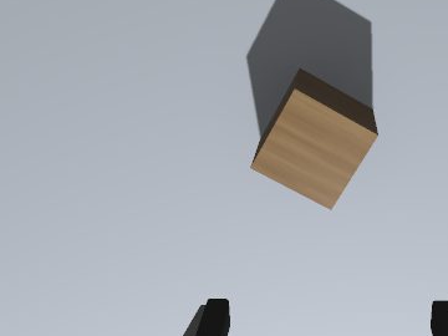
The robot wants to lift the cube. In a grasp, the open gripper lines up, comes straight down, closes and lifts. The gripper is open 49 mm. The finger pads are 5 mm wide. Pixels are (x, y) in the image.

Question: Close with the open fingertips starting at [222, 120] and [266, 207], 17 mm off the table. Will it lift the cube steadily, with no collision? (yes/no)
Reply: no
